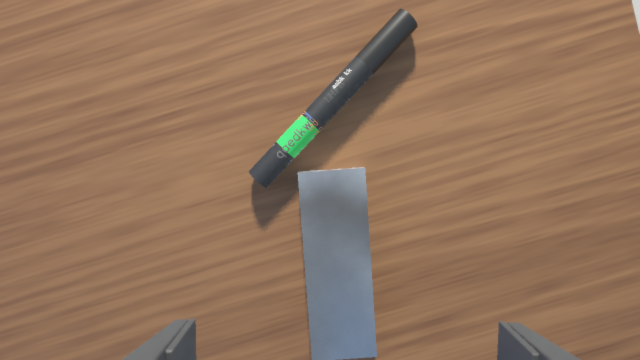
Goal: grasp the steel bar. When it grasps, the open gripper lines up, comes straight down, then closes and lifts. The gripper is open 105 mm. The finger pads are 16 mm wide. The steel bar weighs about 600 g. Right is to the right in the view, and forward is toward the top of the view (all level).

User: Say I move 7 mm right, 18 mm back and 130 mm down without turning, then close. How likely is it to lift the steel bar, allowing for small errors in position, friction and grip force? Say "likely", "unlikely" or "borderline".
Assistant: likely

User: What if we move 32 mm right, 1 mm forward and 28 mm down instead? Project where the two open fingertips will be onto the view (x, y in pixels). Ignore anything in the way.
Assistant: [294, 304] and [544, 306]
